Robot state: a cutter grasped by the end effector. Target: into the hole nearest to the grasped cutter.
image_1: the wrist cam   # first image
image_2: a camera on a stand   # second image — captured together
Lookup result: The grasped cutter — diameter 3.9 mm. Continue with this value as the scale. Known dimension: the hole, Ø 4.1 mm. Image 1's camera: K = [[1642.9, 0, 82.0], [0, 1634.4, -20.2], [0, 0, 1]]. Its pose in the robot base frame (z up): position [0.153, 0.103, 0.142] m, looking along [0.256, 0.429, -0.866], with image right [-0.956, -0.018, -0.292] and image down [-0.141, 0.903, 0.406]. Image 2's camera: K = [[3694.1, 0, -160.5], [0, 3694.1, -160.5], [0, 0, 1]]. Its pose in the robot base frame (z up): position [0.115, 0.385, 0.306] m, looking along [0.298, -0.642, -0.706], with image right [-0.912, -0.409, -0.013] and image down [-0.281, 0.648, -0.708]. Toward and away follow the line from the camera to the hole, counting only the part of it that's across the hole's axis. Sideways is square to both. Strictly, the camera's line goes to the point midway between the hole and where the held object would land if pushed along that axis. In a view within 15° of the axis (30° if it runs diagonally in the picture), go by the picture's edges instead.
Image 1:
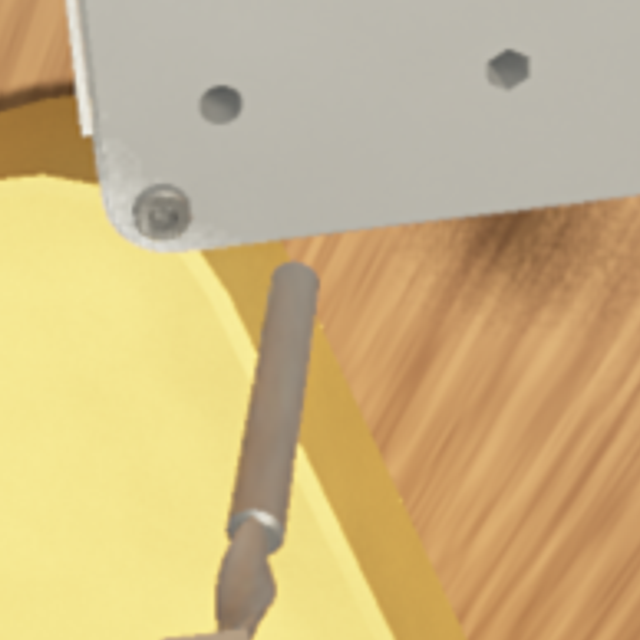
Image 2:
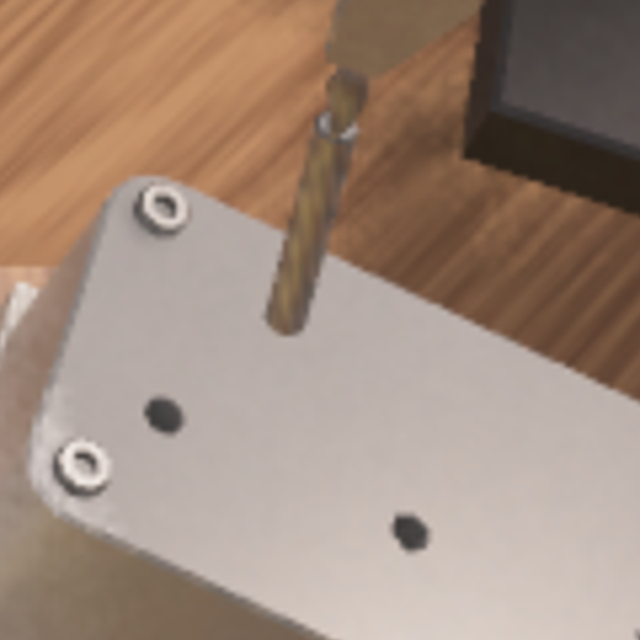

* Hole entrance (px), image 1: [220, 105]
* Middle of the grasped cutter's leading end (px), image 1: [295, 279]
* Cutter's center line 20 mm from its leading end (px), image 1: [269, 446]
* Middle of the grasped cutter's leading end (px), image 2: [284, 321]
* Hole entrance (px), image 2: [164, 415]
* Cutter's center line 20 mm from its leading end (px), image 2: [320, 187]
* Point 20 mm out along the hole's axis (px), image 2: [248, 313]
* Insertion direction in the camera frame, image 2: [-0.33, 0.59, 0.74]
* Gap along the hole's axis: 25 mm
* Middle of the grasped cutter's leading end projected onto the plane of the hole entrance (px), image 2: [177, 449]
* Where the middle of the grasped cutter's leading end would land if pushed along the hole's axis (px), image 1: [246, 130]

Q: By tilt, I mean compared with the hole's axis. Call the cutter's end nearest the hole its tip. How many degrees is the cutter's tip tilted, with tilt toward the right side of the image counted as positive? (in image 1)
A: 15.4°

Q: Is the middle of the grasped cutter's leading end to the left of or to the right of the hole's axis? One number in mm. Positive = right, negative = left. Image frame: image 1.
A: 2

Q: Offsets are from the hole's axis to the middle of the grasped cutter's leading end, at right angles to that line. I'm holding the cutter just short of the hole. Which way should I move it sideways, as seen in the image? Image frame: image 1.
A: Left.

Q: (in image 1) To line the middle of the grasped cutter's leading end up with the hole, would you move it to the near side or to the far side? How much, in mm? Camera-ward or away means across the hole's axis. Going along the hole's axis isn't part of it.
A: 3 mm to the near side

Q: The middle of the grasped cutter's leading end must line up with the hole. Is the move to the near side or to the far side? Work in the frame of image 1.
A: Near side

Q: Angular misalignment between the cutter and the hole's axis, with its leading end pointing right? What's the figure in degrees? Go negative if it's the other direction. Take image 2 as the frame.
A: 14.7

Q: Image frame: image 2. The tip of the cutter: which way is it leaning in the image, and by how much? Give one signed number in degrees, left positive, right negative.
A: -14.7°
